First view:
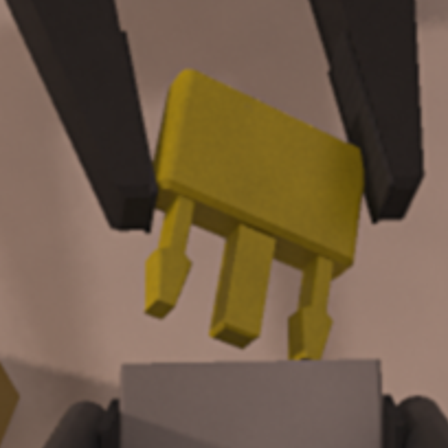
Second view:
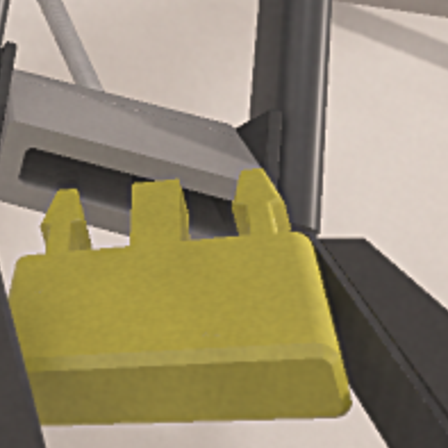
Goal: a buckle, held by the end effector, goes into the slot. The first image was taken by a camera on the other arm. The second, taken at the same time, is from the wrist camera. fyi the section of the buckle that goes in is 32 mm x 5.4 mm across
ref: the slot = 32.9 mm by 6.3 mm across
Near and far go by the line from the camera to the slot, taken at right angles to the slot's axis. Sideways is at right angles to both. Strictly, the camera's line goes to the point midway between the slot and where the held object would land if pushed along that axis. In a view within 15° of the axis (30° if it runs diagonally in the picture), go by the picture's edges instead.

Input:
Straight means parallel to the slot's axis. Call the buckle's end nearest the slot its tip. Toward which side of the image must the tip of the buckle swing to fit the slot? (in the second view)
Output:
Left

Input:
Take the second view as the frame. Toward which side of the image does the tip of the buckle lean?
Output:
Right

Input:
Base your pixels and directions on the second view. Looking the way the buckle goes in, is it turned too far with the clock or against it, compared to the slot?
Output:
Against it

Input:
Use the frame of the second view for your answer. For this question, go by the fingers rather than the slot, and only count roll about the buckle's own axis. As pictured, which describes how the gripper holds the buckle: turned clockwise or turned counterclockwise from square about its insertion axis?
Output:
It's held turned counterclockwise from square.

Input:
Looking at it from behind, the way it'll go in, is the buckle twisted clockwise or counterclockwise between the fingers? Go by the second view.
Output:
counterclockwise

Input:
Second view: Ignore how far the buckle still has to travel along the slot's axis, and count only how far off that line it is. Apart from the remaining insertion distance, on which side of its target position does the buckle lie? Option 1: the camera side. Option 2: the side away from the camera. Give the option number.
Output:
1

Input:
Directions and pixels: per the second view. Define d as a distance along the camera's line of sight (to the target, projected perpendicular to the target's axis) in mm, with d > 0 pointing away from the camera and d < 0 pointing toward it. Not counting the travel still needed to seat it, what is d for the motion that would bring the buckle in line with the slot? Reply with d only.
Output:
1.0

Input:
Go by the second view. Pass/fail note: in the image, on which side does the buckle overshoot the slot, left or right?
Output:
Right
